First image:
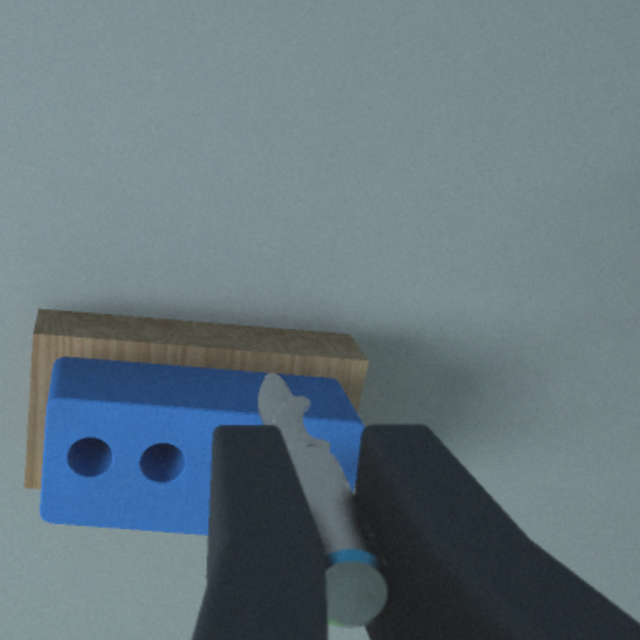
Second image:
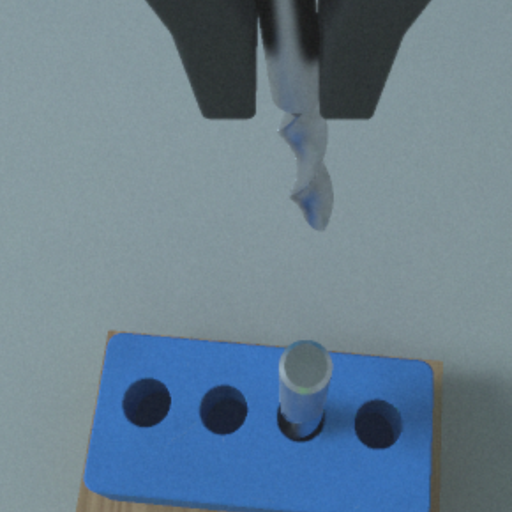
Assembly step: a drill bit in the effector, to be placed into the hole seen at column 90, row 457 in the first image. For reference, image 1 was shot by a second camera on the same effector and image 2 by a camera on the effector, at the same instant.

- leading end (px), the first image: (279,393)
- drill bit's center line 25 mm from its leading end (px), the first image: (296,441)
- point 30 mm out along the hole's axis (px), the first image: (87,536)
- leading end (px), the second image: (313,214)
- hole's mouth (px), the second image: (147,402)
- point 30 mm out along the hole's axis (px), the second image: (124,374)
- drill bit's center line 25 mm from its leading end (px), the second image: (304,141)
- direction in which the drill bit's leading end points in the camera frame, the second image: [0.07, 0.58, 0.81]
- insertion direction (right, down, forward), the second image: [-0.02, 0.44, 0.90]
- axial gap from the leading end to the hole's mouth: 30.9 mm
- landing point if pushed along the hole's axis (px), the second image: (309,262)
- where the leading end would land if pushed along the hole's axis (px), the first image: (252,330)
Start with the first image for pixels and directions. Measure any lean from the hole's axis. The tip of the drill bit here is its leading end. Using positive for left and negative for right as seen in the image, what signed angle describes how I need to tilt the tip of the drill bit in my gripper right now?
4°
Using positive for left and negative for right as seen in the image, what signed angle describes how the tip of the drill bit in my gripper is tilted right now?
-4°
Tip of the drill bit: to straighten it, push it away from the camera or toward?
Toward
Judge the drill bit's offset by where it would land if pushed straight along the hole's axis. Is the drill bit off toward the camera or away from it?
toward
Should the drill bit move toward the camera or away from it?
away
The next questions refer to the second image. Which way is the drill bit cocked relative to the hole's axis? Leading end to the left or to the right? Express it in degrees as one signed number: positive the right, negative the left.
5
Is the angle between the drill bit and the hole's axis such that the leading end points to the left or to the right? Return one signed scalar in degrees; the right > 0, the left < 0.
5
